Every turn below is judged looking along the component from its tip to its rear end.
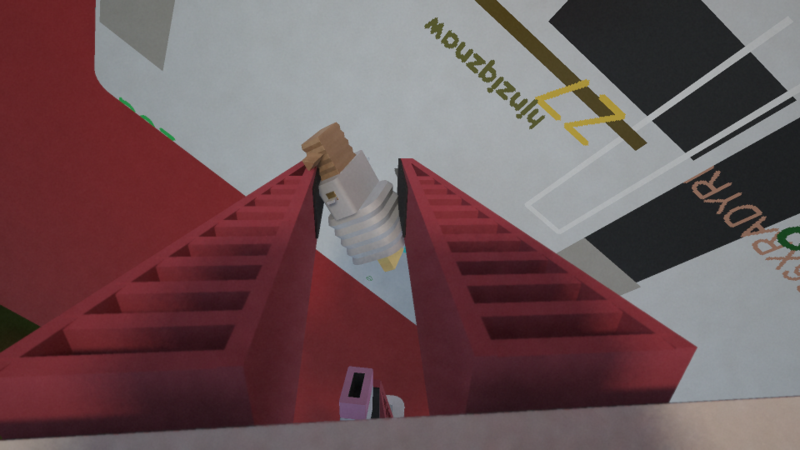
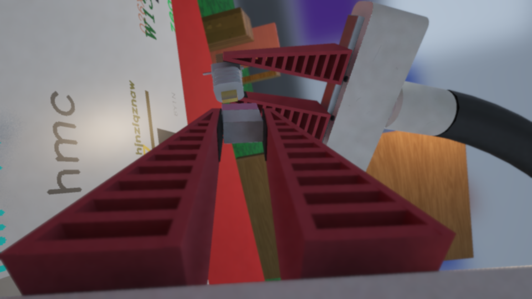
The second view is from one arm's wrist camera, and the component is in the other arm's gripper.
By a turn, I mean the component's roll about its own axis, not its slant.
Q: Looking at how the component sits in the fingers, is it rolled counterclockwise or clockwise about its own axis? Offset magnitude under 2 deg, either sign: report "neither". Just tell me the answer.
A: Counterclockwise
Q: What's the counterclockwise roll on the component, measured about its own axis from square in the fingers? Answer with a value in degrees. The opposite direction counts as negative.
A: 22.7
